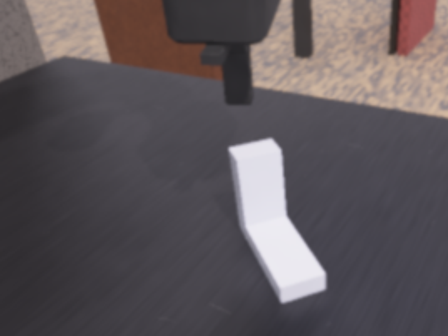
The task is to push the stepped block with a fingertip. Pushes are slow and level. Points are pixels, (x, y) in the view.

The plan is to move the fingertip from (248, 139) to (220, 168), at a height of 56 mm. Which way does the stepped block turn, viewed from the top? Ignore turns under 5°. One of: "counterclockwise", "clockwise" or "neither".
counterclockwise
